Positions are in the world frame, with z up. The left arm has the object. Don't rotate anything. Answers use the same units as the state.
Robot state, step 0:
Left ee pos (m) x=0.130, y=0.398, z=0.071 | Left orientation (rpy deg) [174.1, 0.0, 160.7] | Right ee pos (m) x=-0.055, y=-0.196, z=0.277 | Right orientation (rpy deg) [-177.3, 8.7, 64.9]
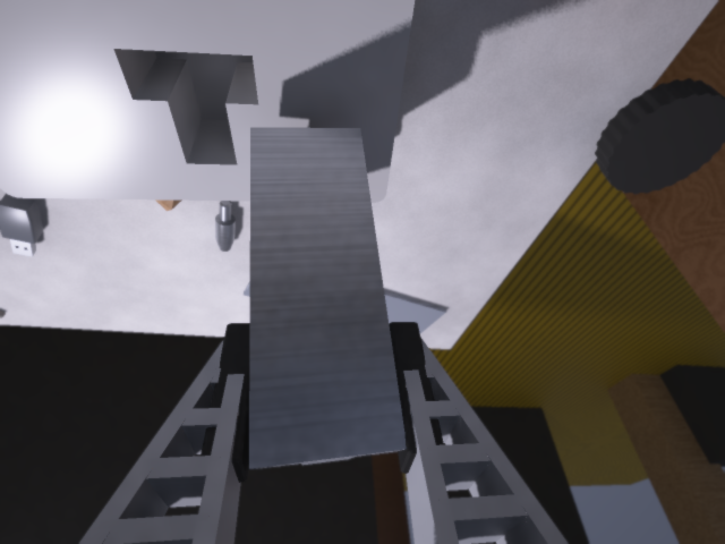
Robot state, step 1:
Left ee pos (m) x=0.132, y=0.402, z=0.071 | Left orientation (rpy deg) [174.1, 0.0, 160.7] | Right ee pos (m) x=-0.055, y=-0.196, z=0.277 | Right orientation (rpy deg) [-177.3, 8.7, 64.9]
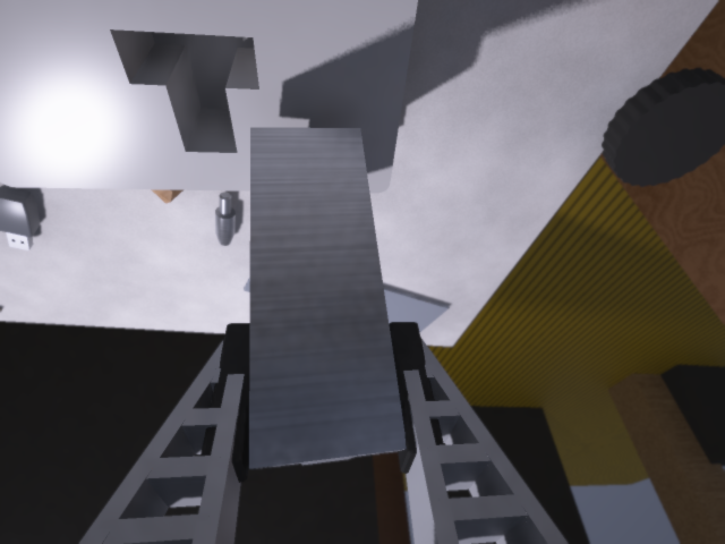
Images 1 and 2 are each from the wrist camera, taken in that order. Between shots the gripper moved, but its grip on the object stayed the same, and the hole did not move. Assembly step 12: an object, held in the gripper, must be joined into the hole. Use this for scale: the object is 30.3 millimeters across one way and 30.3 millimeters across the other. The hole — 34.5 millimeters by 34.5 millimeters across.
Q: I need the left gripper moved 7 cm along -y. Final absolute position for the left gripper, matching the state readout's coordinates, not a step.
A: x=0.132, y=0.332, z=0.071
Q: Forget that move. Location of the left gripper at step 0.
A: x=0.130, y=0.398, z=0.071
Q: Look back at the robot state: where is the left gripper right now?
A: x=0.132, y=0.402, z=0.071
